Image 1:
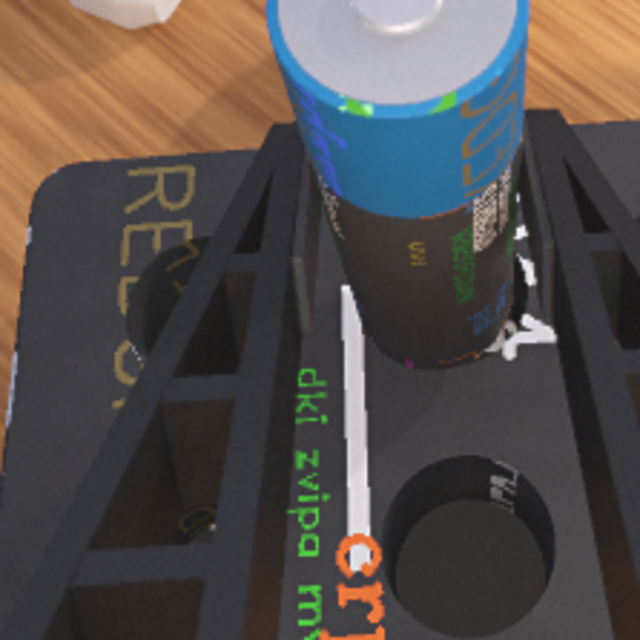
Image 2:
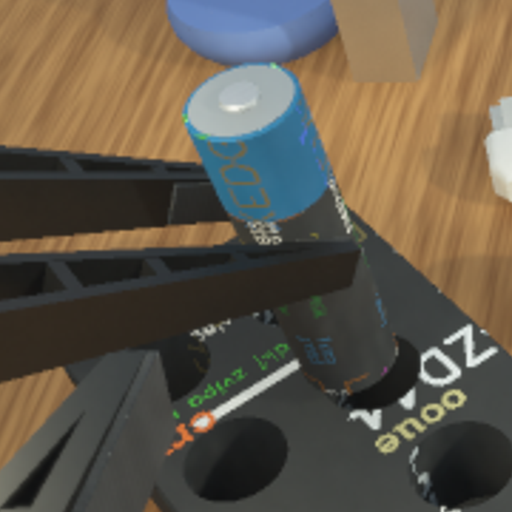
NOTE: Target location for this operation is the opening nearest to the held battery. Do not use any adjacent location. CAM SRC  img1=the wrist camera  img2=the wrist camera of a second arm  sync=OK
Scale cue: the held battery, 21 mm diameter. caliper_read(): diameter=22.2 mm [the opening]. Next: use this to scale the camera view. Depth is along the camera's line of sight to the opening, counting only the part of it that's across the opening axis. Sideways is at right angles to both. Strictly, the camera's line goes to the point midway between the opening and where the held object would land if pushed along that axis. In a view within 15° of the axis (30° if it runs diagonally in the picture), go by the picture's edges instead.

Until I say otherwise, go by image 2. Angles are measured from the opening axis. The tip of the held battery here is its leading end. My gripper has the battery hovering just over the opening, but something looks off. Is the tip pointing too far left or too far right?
Too far right.
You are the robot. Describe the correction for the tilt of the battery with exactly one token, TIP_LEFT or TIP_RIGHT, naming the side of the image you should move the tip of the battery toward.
TIP_LEFT
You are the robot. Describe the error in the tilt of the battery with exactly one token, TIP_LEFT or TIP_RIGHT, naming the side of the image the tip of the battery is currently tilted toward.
TIP_RIGHT
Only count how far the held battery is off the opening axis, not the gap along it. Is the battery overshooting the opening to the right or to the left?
left
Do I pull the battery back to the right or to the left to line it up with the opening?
right
